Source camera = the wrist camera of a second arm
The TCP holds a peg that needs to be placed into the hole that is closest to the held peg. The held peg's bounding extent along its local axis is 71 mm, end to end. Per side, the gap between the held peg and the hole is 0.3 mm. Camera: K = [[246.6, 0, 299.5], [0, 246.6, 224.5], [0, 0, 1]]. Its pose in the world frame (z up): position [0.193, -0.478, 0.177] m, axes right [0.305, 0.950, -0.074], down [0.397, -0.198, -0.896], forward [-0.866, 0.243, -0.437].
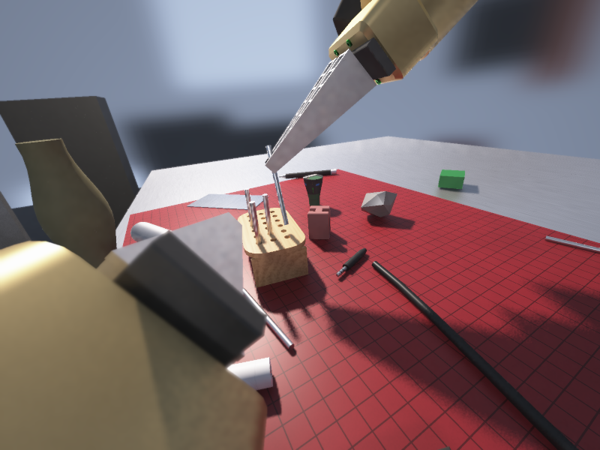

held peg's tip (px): (286, 224)
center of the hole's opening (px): (283, 230)
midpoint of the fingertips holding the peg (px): (269, 167)
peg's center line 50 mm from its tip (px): (273, 170)
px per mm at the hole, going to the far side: 0.5
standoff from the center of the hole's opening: 8 mm
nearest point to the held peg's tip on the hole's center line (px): (282, 223)
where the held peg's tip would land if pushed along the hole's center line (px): (287, 231)
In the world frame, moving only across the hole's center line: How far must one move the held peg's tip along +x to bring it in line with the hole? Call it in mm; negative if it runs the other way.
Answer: -3
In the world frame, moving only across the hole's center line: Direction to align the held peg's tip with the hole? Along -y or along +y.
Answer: -y
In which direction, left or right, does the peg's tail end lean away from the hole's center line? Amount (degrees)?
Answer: left, 7°
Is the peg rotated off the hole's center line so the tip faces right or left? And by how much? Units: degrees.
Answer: right, 7°
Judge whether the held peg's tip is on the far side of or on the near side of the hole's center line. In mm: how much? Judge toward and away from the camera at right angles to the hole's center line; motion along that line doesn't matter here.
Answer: near side, 3 mm
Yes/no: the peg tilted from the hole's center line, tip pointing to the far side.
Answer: no
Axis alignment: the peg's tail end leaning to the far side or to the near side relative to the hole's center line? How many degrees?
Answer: far side, 17°
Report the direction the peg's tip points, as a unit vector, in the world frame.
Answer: [0.31, 0.05, -0.95]
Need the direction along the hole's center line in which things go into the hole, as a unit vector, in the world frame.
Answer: [0.00, 0.00, -1.00]
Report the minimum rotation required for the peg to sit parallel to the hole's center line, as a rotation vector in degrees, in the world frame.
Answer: [-3, 18, 0]
